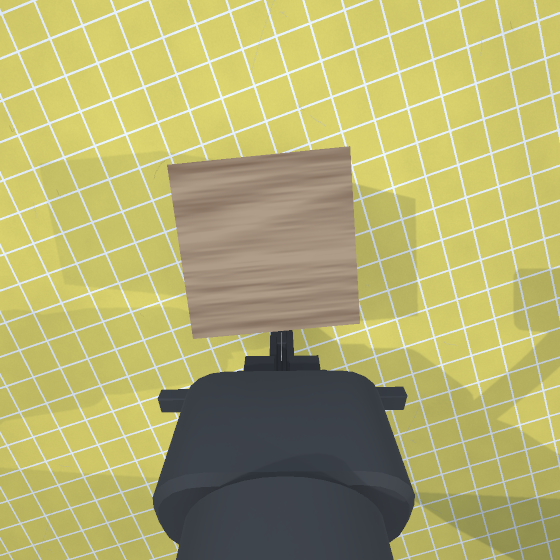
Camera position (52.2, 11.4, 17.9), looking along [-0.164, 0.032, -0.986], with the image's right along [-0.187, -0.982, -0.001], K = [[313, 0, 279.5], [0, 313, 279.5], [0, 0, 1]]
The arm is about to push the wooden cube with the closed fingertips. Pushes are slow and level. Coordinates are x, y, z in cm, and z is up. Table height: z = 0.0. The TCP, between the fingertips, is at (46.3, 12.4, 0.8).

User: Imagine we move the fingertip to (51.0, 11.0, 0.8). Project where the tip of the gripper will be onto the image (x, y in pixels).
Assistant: (291, 249)

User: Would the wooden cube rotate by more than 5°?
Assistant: Yes

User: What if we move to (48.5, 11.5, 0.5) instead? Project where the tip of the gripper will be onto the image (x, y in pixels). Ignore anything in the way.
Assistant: (289, 292)
